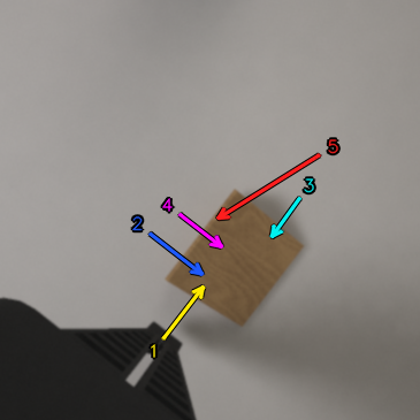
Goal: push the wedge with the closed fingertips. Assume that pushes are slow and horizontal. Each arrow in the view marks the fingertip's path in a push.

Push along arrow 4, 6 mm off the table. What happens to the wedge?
It slides along with almost no turn.
